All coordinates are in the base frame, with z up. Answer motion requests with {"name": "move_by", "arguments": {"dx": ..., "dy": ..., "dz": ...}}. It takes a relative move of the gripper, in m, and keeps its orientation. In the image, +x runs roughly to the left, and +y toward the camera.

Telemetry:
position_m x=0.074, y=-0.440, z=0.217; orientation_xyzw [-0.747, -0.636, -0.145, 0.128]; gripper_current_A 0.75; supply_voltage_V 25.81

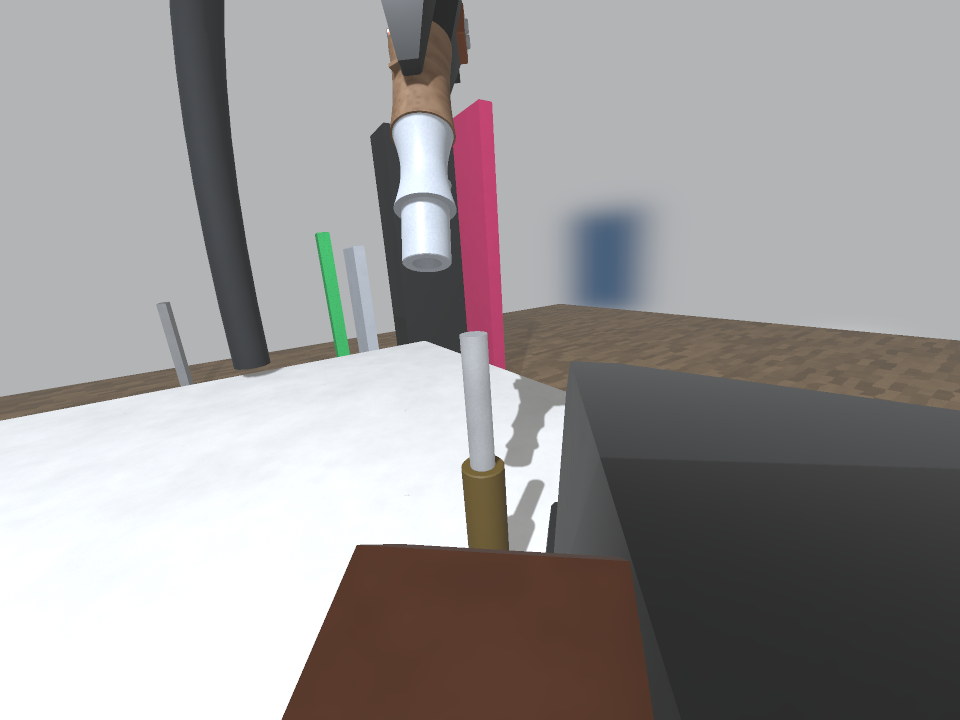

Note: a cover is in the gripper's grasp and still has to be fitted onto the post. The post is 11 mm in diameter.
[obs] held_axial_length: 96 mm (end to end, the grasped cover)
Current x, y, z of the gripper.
x=0.074, y=-0.440, z=0.217

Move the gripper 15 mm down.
{"name": "move_by", "arguments": {"dx": 0.000, "dy": 0.000, "dz": -0.015}}
